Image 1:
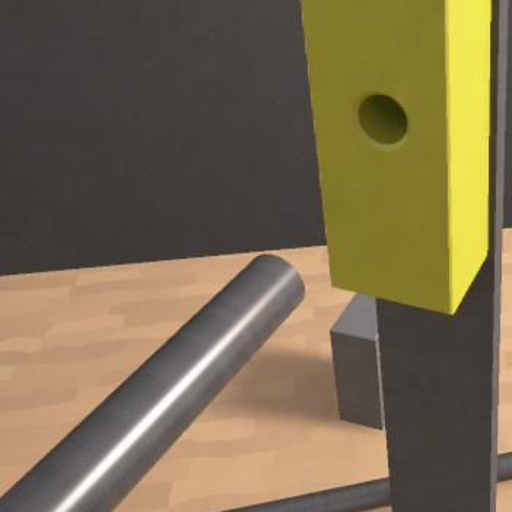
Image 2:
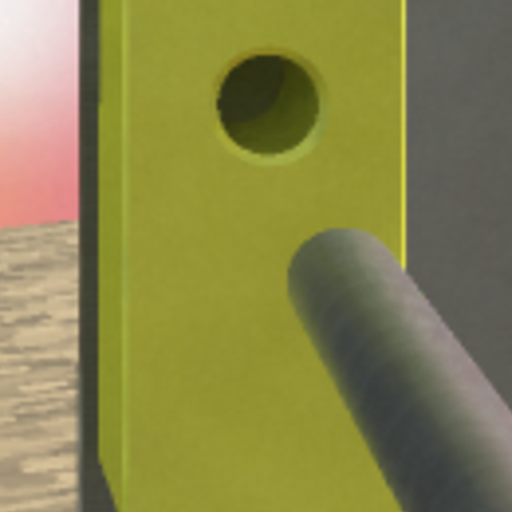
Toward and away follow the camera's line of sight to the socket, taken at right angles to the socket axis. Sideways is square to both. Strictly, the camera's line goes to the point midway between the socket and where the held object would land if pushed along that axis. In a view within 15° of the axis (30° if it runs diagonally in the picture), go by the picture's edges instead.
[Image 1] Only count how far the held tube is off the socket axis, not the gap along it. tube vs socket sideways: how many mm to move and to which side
5.8 mm, left
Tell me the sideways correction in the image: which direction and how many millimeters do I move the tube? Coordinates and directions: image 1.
Left, 5.8 mm
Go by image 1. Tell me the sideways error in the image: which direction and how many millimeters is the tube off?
Right, 5.8 mm
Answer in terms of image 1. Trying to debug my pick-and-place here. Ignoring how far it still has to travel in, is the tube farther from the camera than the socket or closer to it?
Farther
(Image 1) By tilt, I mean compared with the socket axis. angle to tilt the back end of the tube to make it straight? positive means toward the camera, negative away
+2.5°
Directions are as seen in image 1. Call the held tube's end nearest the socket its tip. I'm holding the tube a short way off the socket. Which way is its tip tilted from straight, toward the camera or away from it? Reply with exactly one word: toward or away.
toward
